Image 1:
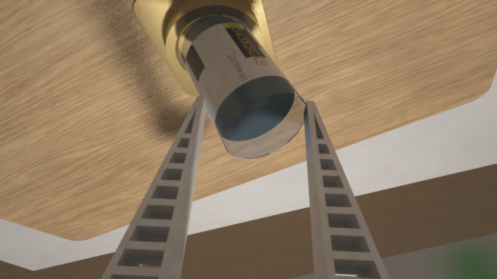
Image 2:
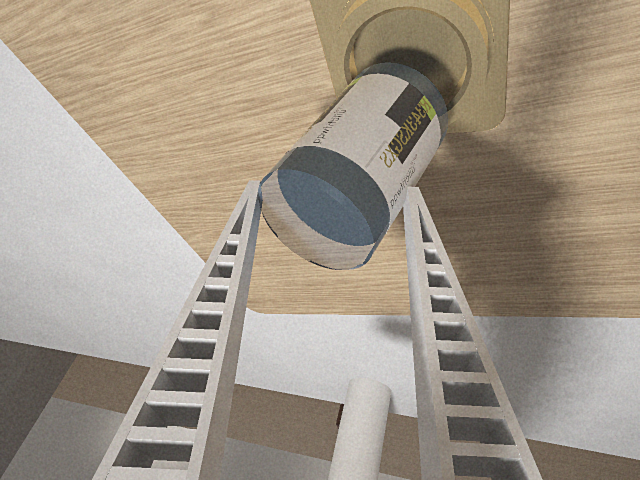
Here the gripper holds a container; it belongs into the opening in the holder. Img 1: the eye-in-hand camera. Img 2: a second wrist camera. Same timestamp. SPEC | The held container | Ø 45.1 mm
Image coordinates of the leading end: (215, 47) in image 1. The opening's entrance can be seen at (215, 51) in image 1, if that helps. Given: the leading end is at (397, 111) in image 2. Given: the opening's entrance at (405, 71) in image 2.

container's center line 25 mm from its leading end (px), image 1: (231, 72)
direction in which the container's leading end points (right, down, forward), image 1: [-0.41, -0.73, 0.55]
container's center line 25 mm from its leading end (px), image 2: (372, 145)
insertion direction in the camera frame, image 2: [0.25, -0.77, 0.59]
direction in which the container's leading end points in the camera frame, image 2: [0.49, -0.69, 0.54]
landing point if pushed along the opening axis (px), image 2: (401, 95)
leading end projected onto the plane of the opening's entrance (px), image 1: (214, 36)

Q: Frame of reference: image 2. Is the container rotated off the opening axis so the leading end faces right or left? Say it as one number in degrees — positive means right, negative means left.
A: +15

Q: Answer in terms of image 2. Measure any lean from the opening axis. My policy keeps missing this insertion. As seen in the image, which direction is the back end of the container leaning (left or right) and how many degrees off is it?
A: Left, 15 degrees

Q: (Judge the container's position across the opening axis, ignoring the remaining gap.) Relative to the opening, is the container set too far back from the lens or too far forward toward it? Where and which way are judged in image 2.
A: Too far back from the lens, 11.4 mm.

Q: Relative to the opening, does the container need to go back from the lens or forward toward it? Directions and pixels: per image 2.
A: Forward toward the lens, 11.4 mm.

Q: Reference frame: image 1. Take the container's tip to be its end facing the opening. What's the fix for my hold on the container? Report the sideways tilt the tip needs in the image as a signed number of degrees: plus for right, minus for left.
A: 15°

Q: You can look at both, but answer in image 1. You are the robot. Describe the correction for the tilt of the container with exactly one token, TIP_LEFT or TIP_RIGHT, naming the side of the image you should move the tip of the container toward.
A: TIP_RIGHT
